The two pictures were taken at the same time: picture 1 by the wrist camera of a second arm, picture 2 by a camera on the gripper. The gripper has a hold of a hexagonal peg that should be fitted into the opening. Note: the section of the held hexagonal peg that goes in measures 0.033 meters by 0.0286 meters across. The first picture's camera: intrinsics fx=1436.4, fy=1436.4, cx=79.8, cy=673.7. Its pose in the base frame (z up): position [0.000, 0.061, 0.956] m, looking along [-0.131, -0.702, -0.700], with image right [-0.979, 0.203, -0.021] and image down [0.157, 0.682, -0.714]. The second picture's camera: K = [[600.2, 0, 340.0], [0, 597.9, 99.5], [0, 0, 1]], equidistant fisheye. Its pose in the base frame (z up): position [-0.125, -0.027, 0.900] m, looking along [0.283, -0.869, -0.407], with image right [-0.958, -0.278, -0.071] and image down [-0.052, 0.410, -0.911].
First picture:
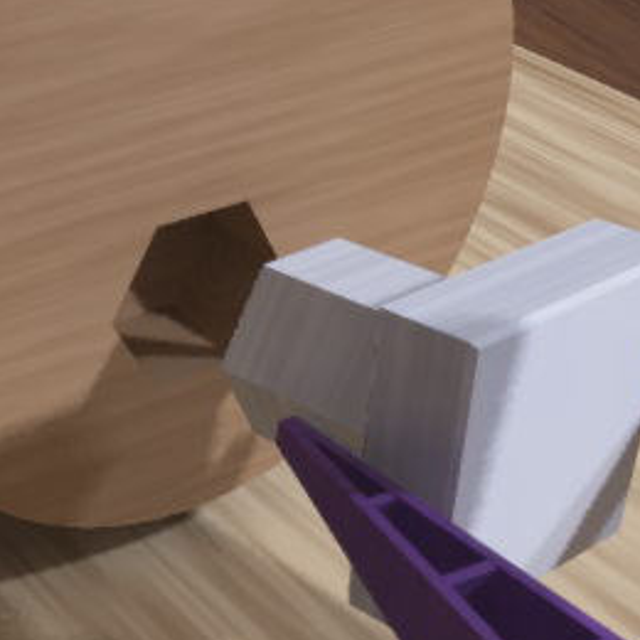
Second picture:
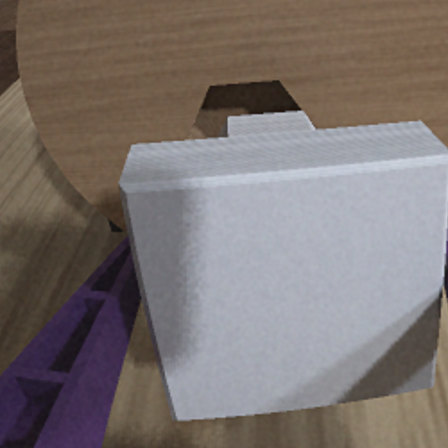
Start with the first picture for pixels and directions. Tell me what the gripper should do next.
Swing the hexagonal peg's rear end 11° down in the image and 4° closer to the camera, pivoting on its leading end. Roll it 4° counterclockwise, as seen from its rear end. Move the hexagonal peg 4.2 mm down in the image and 4.2 mm closer to the camera. Then slide it straight in.
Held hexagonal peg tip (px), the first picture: [290, 335]
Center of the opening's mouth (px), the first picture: [199, 296]
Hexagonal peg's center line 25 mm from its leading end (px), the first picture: [410, 387]
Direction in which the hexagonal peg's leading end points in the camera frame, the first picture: [-0.63, -0.46, 0.62]
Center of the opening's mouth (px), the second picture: [251, 137]
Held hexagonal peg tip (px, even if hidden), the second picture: [268, 171]
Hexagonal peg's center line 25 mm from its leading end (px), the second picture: [280, 225]
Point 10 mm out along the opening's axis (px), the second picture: [247, 156]
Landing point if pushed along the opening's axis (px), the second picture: [274, 135]
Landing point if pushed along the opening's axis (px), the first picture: [229, 287]
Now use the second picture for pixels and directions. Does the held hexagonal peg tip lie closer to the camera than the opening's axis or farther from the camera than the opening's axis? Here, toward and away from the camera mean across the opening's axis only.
Closer
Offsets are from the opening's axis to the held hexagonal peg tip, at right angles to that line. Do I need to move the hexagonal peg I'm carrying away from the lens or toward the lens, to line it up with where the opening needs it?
I need to move it away from the lens.
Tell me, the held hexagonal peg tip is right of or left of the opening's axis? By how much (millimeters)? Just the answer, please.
5.6 mm right
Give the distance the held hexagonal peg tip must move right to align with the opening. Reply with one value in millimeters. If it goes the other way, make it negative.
-5.6
